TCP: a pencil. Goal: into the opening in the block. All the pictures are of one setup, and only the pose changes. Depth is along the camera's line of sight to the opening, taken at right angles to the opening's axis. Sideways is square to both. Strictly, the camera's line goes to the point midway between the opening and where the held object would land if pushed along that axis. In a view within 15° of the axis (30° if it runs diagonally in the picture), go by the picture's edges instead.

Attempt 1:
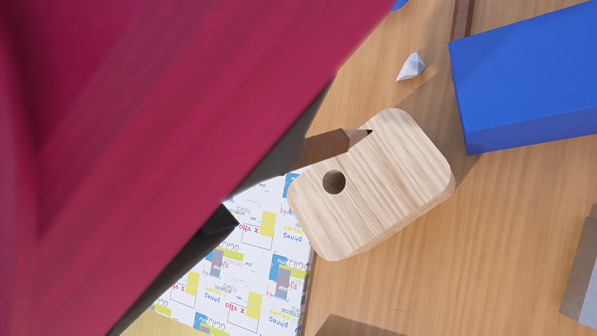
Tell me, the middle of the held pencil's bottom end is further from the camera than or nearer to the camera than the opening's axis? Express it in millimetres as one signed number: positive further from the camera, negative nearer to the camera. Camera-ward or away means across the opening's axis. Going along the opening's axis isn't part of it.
-14.8
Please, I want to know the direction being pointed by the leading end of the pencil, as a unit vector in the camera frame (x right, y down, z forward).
[0.77, -0.27, 0.58]

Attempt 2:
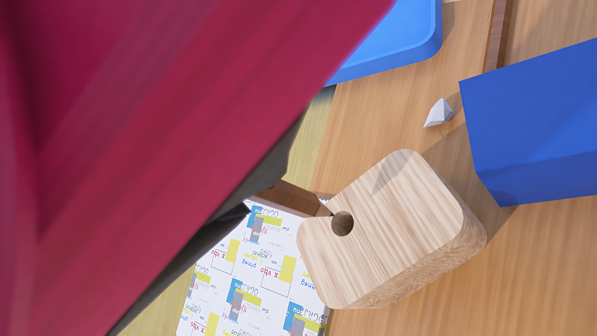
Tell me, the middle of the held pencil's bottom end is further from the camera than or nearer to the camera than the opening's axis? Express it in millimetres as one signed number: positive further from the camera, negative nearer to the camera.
-5.1
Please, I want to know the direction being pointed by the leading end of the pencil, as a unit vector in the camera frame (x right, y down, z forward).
[0.58, 0.29, 0.76]

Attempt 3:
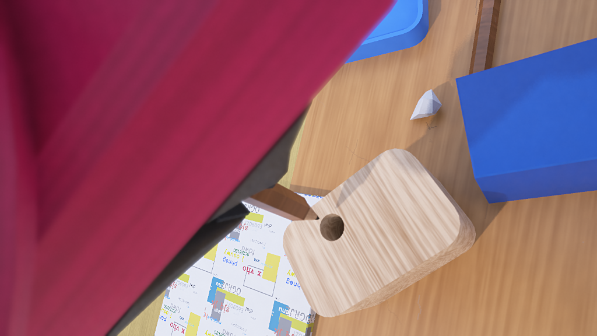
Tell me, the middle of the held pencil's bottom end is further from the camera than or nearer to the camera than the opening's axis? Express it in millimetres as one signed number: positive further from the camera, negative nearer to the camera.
+2.6
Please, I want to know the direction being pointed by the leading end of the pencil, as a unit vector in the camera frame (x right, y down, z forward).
[0.48, 0.32, 0.82]

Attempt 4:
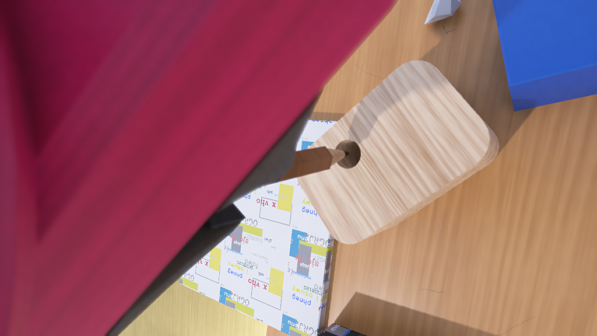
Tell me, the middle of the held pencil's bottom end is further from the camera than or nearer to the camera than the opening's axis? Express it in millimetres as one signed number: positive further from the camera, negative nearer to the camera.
-0.3
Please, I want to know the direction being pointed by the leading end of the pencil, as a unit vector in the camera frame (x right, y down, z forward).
[0.65, -0.15, 0.75]

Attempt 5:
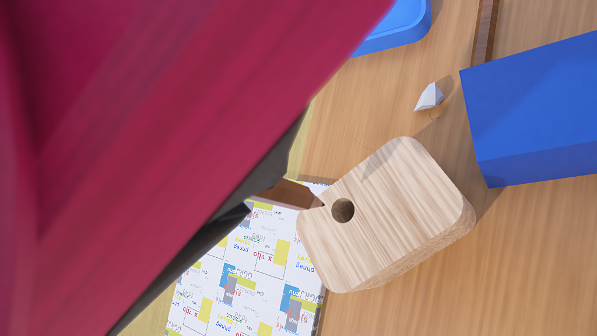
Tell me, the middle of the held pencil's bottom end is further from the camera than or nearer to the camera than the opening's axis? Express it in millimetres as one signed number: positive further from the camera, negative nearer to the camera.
0.0
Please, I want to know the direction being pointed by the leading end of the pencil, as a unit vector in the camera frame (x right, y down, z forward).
[0.51, 0.22, 0.83]

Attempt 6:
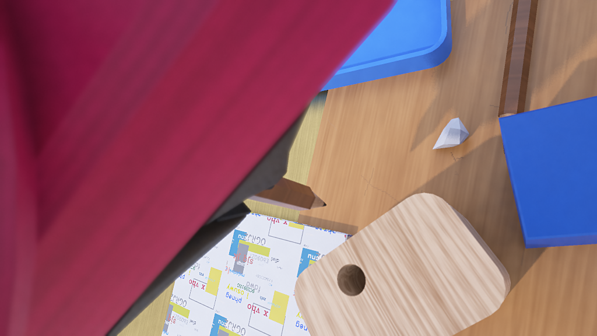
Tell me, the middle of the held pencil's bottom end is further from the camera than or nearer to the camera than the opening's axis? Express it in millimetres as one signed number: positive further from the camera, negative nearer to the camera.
+14.8
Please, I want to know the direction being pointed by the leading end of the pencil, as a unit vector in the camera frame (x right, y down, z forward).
[0.52, 0.22, 0.82]

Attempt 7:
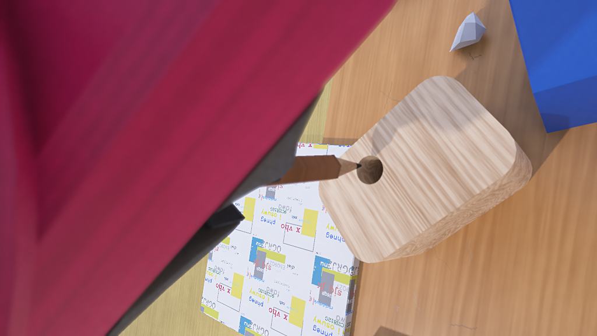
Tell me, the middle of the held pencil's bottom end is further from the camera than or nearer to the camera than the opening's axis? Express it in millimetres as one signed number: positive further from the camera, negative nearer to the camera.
+1.4
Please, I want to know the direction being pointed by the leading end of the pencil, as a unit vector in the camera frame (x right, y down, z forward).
[0.74, -0.05, 0.68]

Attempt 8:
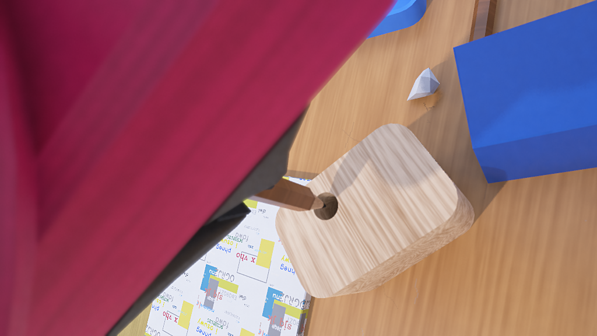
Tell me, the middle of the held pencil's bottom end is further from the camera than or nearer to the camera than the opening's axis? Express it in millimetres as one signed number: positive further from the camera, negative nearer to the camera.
0.0
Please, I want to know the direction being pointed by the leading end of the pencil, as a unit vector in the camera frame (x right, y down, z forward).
[0.52, 0.23, 0.82]
